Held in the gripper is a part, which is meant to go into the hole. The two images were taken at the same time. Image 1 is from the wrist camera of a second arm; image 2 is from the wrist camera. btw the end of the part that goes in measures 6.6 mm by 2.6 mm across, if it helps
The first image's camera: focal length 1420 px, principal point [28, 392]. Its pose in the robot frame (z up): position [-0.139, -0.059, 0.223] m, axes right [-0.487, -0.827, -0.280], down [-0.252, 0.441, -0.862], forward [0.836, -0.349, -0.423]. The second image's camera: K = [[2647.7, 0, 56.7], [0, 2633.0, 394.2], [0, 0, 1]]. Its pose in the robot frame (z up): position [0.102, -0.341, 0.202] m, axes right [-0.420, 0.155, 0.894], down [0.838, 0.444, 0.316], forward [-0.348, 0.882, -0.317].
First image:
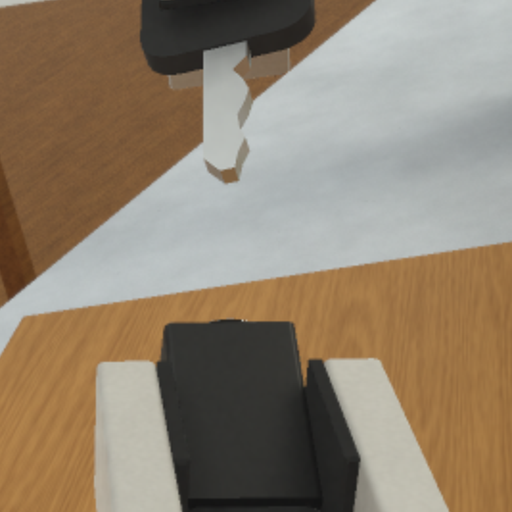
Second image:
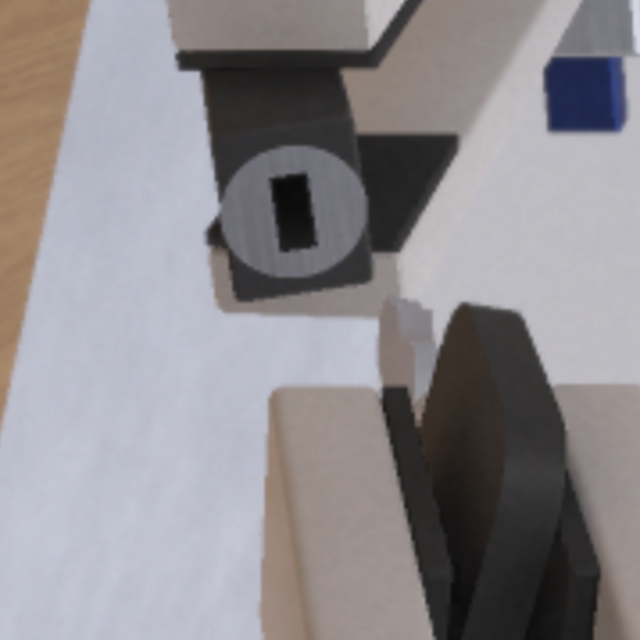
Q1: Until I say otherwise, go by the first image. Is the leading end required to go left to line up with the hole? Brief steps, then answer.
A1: Leading end at [229, 175], hole at [224, 351]
Gap along the axis ≈ 25.0 mm
Pushed straight in, it lands at [249, 318]
Its miss has a component of 29.2 px right
Scale that way ≈ 8.04 px/mm
Offset = 29.2 / 8.04 = 3.6 mm
Answer: Yes
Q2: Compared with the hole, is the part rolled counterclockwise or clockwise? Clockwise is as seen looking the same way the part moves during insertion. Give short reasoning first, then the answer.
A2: Across its leading end, its midline runs from [222, 177] to [236, 174]
Matched to the hole, that would run from [222, 175] to [236, 176]
So it's rolled about 20° clockwise
Answer: Clockwise
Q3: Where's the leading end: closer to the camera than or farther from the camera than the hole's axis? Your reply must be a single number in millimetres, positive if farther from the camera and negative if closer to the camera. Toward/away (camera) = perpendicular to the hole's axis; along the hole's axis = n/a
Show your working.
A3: The first image: leading end at [229, 175], hole at [224, 351]
The second image: leading end at [398, 310], hole at [293, 212]
Let g be the gap along the axis, d the offset away from the first image's camera, and s the offset to the right in the first image
s ≈ 3.6 mm
In the first image it looks 23.2 mm out along the axis: 0.78 g - 0.62 d + 0.01 s = 23.2
In the second image it looks 6.5 mm across the axis (right is positive): -0.97 d + 0.23 s = 6.5
Solving: g = 25.0 mm, d = -5.8 mm
Answer: -5.8
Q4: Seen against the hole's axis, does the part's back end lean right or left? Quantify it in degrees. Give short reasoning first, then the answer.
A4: Leading end at [229, 175]
30 mm back along its center line: [226, 31]
If it were straight, that would be at [209, 31]
The difference has a component of 17.2 px right
At about 6.89 px/mm, that's 17.2 / 6.89 = 2.5 mm
Its back end leans asin(2.5 / 30) = 5° that way, so its leading end points left
Answer: Right, 5°
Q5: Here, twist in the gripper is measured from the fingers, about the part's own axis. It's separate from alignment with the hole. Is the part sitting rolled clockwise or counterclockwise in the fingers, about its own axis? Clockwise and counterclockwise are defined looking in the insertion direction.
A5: Clockwise
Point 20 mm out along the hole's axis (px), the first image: [210, 236]
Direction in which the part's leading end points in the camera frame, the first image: [-0.07, 0.80, -0.60]
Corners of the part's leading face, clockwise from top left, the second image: [384, 295], [418, 301], [412, 324], [379, 319]
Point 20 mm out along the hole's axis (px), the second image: [314, 320]
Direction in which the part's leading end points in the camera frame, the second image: [0.01, -0.42, 0.91]
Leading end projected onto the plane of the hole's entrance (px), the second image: [364, 175]
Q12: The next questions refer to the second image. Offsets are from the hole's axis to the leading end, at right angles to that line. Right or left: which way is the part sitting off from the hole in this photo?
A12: right
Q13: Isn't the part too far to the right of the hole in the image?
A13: Yes
